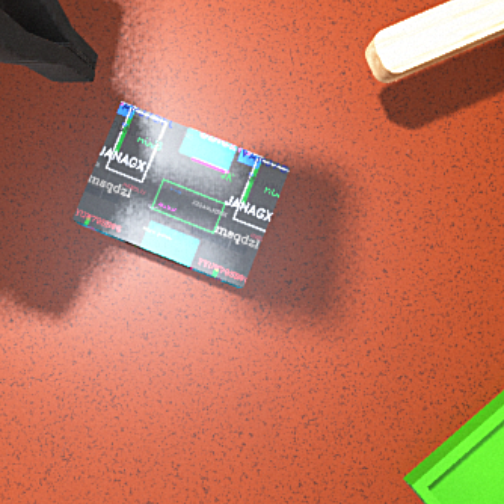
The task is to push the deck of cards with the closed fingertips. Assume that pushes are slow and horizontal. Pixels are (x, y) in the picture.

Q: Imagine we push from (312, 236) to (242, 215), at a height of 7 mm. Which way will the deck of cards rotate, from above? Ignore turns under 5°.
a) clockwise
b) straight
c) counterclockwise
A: b
